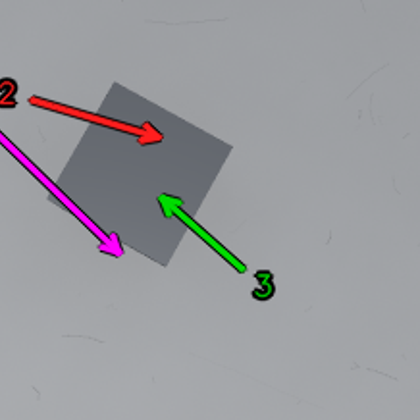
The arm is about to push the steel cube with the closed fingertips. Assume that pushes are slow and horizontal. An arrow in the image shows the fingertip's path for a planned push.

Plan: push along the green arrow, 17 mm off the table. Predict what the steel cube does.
It slides along with almost no turn.
